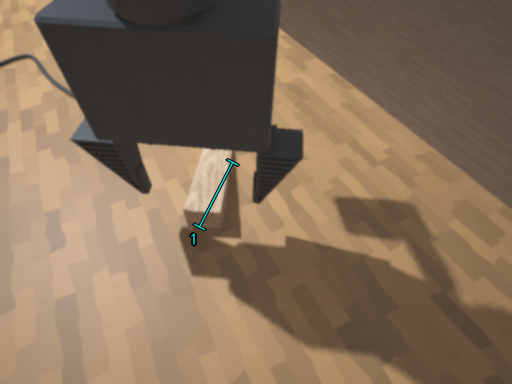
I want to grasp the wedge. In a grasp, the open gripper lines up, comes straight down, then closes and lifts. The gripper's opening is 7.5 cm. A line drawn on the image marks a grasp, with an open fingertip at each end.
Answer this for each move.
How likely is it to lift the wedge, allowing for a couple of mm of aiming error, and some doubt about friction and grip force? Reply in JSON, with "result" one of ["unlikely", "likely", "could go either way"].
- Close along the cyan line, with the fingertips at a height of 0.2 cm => {"result": "unlikely"}
